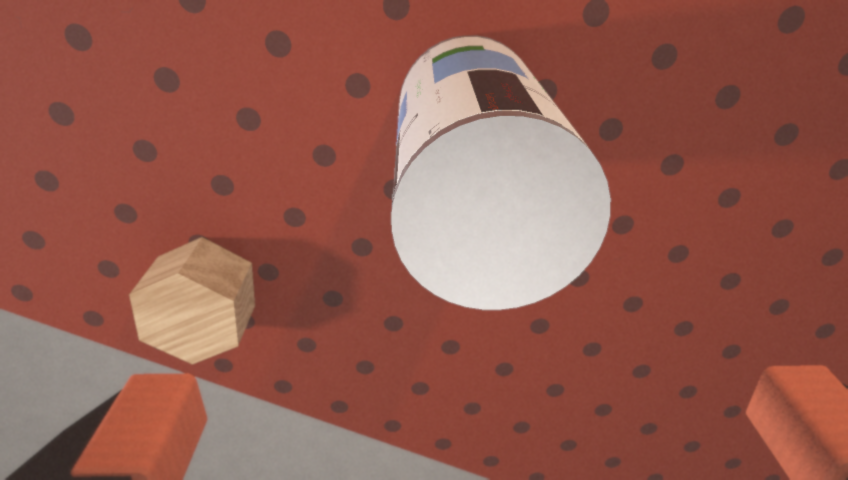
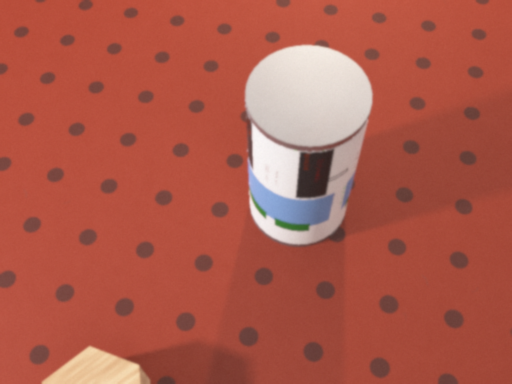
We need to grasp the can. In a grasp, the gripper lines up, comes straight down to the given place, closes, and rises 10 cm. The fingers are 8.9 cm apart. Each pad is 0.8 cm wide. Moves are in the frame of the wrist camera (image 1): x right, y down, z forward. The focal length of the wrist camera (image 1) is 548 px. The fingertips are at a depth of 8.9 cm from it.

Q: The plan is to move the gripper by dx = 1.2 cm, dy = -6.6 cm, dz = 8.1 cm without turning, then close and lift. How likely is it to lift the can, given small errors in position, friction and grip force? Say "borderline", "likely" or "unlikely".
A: unlikely

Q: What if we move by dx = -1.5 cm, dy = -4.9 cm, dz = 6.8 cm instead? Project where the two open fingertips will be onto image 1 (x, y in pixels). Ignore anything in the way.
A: [246, 158] and [557, 155]

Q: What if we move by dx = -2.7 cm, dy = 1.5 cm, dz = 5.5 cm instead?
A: [183, 394] and [523, 390]
